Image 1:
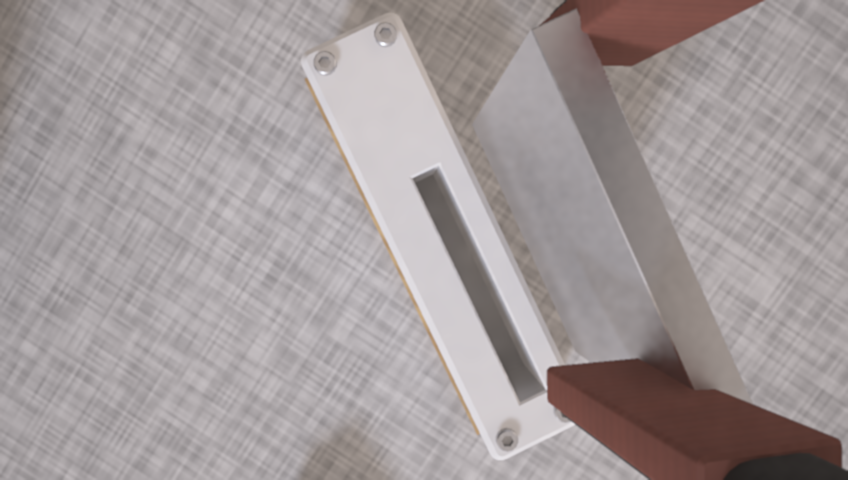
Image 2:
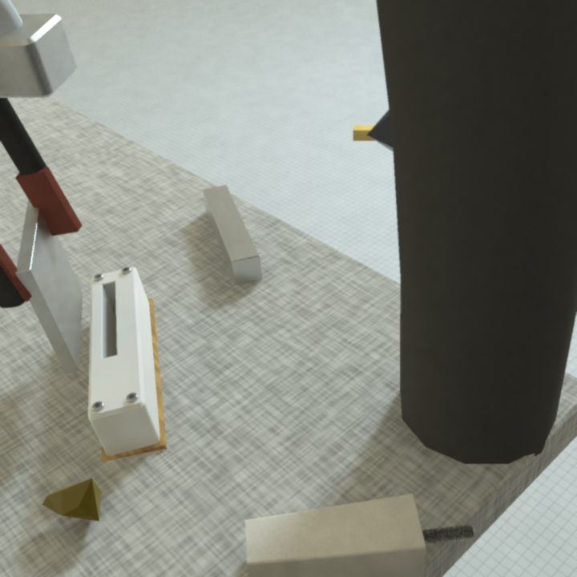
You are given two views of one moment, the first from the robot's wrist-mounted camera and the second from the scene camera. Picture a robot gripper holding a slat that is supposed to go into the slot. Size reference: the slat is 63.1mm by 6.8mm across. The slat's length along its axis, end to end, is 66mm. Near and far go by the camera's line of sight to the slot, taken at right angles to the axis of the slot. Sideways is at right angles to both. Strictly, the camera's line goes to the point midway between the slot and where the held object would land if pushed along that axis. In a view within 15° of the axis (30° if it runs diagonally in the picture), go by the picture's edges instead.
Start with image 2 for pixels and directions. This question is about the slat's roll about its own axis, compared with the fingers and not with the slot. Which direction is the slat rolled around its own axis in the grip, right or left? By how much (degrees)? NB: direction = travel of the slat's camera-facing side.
Right, 23°
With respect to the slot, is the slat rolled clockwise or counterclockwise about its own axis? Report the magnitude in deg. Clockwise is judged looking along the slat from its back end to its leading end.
Clockwise, 1°
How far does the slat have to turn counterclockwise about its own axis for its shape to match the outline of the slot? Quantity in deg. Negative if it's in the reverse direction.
1
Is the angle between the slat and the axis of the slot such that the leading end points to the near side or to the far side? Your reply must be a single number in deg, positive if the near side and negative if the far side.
-1
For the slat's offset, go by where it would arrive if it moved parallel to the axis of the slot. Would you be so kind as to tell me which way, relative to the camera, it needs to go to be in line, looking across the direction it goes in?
Away from the camera
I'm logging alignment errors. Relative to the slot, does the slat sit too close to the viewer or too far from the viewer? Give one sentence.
It sits too close to the viewer.
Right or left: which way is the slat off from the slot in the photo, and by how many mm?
Left, 19.3 mm
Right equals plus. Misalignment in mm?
-19.3 mm
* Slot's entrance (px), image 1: (480, 285)
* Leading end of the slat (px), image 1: (536, 233)
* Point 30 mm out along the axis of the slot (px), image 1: (501, 302)
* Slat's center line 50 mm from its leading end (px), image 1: (607, 234)
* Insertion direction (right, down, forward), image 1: [-0.04, -0.03, 1.00]
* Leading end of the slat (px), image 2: (74, 331)
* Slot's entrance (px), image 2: (109, 317)
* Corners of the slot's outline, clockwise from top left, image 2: (102, 284), (114, 281), (116, 354), (102, 358)
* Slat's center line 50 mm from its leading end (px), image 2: (41, 258)
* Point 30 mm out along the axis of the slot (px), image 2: (91, 274)
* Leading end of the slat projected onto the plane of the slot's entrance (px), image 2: (75, 332)
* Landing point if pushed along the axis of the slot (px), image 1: (535, 233)
